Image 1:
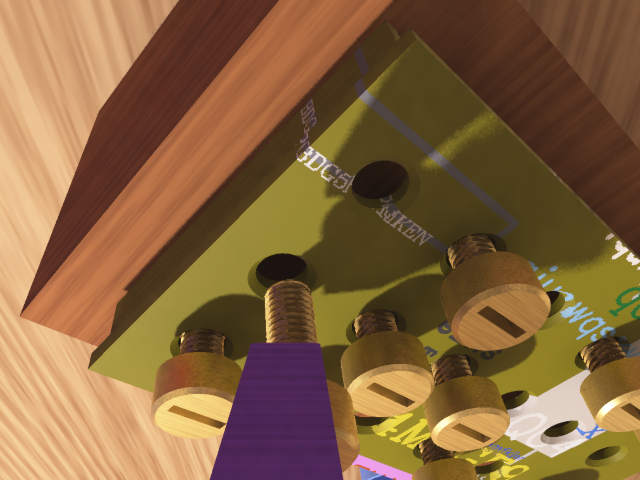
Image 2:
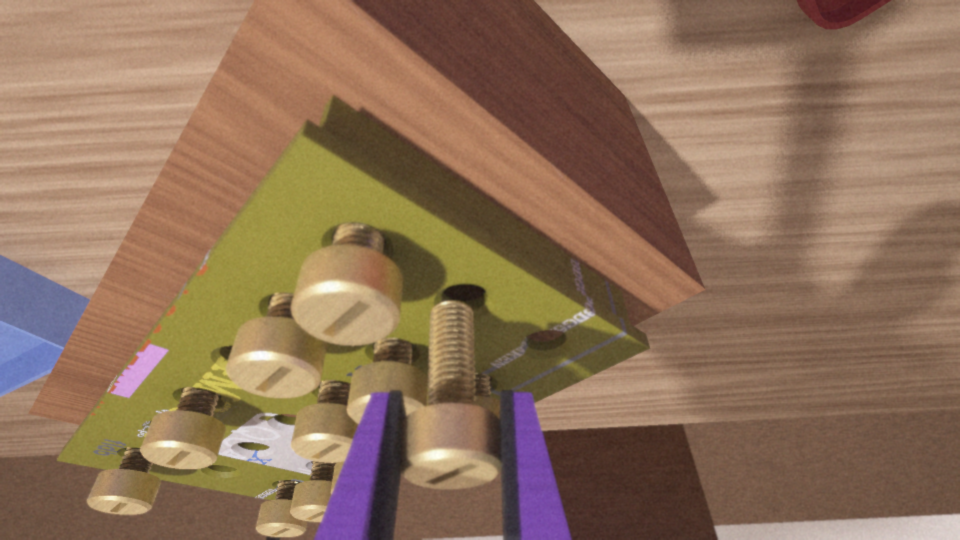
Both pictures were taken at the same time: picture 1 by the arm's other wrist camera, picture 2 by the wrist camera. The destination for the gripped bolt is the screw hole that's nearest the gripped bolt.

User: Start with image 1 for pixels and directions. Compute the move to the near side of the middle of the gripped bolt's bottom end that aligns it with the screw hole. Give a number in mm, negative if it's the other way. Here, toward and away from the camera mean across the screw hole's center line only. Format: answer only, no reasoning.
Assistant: 3.0

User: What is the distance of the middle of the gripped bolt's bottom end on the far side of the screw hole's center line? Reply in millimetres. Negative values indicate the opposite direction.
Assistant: 3.0
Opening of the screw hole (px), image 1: (282, 278)
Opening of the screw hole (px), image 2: (464, 302)
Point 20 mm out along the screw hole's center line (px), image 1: (288, 356)
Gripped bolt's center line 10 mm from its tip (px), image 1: (291, 332)
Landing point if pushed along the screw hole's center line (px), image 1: (287, 287)
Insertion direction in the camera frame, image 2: [-0.03, -0.76, 0.65]
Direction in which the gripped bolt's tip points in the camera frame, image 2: [-0.03, -0.76, 0.65]

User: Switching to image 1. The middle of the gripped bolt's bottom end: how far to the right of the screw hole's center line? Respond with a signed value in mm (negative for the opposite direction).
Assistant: 0.9

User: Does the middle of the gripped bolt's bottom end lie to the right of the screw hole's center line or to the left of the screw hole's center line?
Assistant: Right
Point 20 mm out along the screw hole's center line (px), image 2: (466, 380)
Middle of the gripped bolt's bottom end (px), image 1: (288, 294)
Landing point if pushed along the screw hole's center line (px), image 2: (451, 305)

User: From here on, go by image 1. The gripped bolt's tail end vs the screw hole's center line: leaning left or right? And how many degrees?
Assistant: 0°
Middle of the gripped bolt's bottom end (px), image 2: (451, 312)
